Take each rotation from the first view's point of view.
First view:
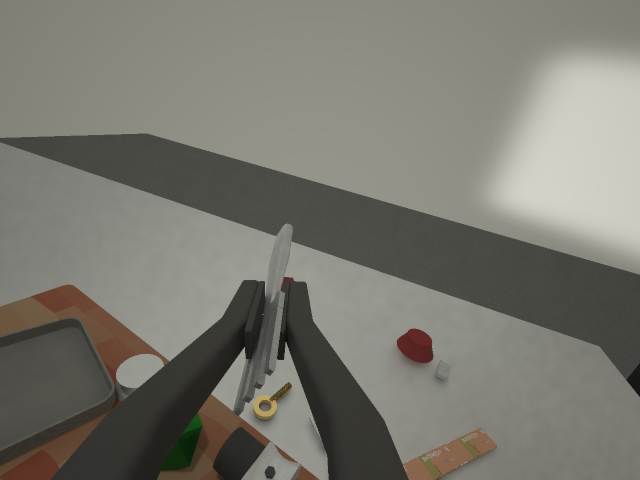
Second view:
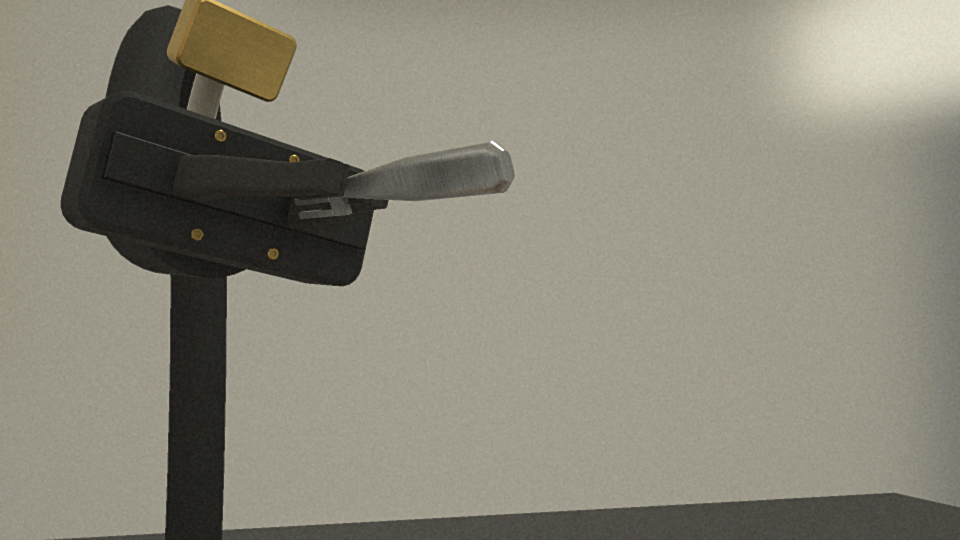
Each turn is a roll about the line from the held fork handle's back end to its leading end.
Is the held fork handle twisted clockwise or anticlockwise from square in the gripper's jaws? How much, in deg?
Clockwise, 32°

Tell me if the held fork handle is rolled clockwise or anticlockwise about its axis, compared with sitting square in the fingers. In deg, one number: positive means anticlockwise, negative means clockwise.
-32

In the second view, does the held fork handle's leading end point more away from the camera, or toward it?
Toward
